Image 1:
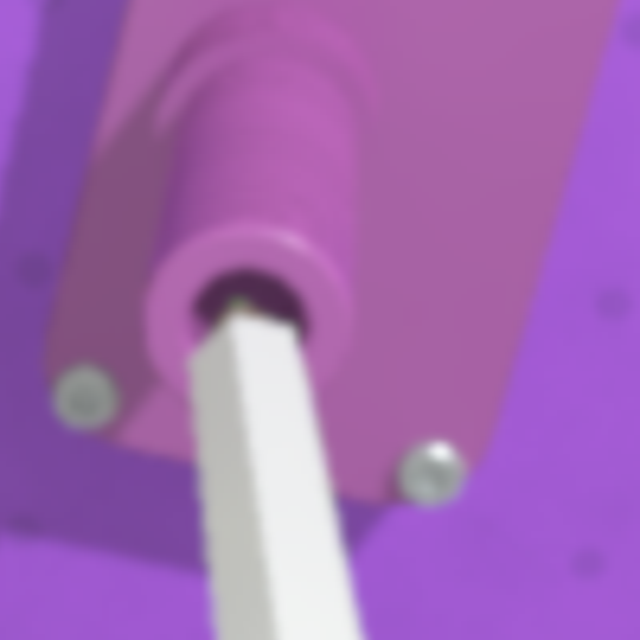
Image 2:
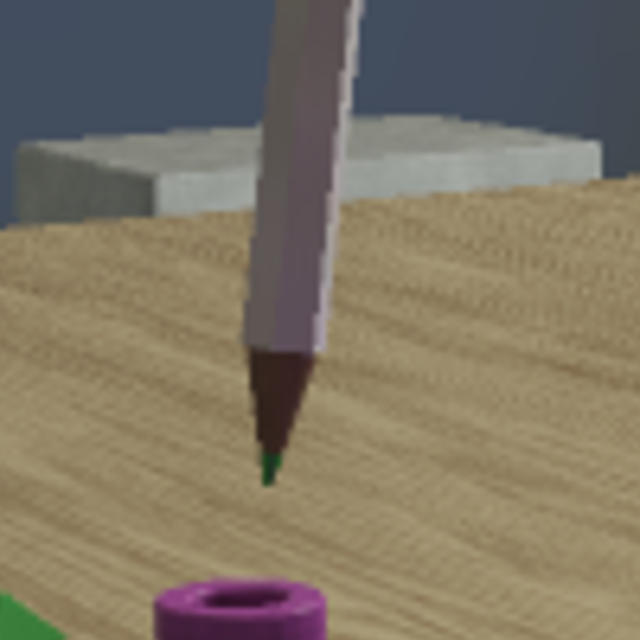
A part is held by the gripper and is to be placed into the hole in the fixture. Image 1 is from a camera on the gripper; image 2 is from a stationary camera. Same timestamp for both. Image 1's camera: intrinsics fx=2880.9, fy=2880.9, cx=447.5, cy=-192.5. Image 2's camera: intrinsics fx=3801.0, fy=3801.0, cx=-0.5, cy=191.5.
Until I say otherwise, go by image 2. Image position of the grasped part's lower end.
[268, 486]
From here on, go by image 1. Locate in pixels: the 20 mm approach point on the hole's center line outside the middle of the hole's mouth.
[234, 441]
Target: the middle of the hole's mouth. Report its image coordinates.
[246, 327]
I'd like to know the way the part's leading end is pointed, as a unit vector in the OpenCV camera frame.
[-0.12, -0.16, 0.98]
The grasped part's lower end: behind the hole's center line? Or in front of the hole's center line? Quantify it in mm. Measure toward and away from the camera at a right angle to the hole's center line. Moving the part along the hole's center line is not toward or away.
6.4 mm in front
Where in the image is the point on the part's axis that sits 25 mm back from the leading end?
[256, 425]
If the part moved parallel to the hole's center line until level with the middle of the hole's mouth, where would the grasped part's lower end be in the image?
[244, 253]
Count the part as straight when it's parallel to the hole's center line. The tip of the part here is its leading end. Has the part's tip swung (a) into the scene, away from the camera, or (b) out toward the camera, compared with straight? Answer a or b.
a
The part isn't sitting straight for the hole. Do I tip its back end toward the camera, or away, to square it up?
Away
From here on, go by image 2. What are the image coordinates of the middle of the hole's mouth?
[239, 596]
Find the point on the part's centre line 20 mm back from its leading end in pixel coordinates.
[288, 291]
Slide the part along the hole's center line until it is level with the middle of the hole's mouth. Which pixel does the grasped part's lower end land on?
[271, 583]
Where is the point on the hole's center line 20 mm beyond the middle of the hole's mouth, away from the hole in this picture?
[233, 399]
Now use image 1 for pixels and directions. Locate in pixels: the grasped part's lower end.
[238, 305]
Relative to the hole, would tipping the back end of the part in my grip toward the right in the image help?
No
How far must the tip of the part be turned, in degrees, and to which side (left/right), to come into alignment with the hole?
5 degrees, right
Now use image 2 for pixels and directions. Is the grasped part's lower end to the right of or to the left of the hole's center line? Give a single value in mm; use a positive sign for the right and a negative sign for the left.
3.2
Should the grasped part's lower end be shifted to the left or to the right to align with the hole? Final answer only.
Left
